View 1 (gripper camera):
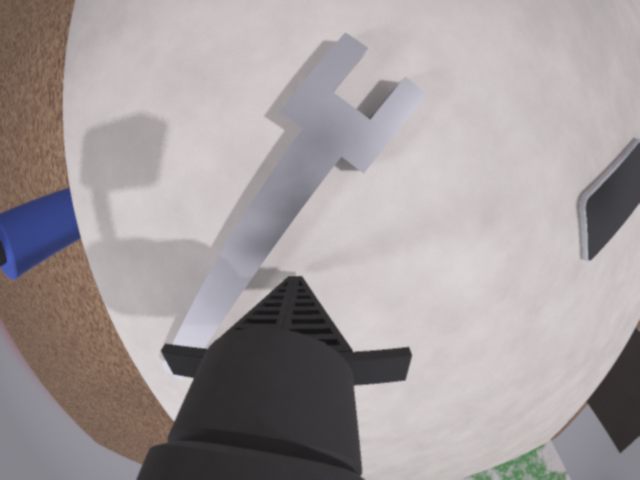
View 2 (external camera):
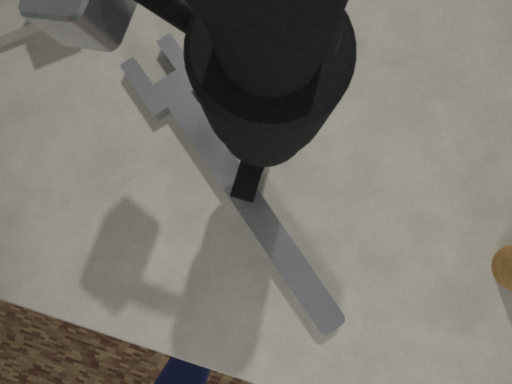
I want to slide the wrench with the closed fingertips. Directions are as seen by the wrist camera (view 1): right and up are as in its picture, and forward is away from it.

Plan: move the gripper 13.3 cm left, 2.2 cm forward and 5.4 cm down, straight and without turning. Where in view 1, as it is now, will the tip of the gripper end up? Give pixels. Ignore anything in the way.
(151, 329)

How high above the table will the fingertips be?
0.6 cm

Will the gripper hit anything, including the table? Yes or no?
Yes

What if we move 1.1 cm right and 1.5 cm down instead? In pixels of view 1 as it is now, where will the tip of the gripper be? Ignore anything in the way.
(311, 302)
